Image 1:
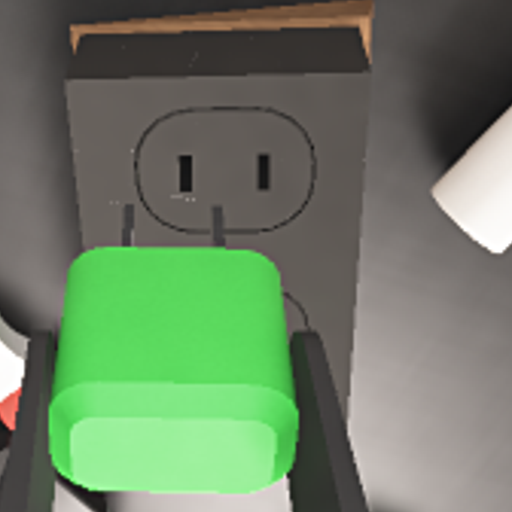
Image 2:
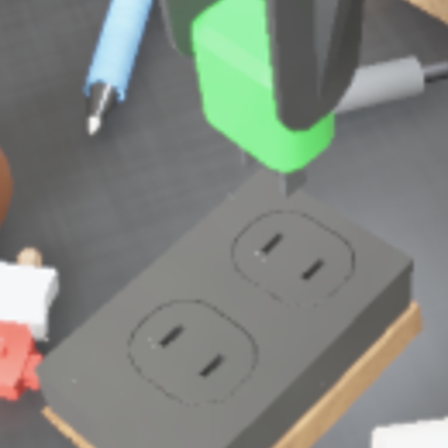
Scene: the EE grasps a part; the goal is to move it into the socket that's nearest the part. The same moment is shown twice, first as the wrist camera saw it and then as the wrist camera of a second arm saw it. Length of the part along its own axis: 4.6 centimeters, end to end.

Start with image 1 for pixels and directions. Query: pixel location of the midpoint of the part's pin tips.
[173, 221]

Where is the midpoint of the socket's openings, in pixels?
[224, 172]

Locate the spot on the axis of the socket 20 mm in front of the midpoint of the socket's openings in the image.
[222, 238]

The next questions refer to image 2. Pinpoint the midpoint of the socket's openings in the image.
[292, 256]

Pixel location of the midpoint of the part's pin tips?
[274, 174]

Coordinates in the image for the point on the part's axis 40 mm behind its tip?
[261, 50]

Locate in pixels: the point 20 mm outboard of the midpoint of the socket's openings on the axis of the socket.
[288, 200]

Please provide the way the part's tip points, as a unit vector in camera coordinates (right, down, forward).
[0.16, 0.59, 0.79]

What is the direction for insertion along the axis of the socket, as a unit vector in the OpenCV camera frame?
[0.16, 0.65, 0.74]

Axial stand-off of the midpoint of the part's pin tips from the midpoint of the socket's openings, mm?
20.7 mm

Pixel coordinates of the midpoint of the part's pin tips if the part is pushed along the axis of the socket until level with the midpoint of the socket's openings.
[279, 232]

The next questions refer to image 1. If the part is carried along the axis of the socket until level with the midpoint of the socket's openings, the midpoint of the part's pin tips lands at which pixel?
[180, 154]

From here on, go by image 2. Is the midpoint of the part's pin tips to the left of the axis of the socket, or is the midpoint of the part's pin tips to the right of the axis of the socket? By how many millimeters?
Left, 2.5 mm

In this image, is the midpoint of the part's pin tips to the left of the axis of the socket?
Yes

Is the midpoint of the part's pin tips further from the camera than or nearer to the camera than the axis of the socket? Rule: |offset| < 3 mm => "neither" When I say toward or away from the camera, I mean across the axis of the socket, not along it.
Further

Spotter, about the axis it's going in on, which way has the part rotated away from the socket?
Clockwise

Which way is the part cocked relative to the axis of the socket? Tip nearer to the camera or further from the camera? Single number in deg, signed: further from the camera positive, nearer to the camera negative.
+4.1

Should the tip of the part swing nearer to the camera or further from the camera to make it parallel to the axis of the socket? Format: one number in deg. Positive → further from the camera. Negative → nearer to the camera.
-4.1
